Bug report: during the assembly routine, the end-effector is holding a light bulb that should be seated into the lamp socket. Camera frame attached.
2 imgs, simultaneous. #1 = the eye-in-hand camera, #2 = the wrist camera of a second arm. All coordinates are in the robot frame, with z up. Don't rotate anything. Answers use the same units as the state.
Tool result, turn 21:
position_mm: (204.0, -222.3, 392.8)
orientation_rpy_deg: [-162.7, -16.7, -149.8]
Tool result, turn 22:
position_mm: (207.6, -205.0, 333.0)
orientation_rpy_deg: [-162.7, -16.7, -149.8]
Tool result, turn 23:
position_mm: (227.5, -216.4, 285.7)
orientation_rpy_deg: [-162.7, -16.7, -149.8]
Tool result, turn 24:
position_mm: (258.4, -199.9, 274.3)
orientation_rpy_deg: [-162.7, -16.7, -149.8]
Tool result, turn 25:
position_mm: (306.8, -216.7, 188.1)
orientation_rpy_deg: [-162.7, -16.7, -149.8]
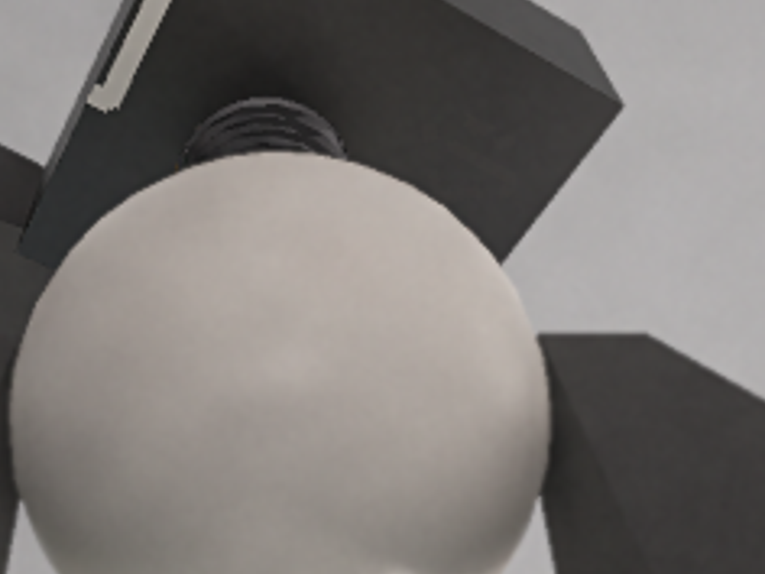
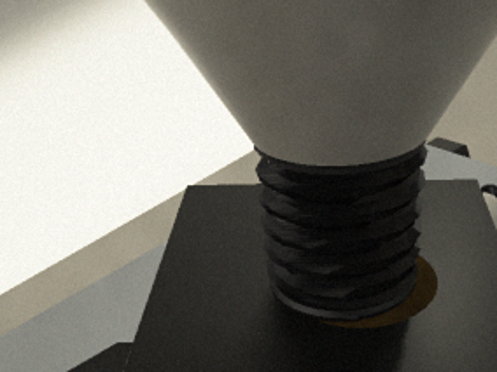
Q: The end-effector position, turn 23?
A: (227.5, -216.4, 285.7)
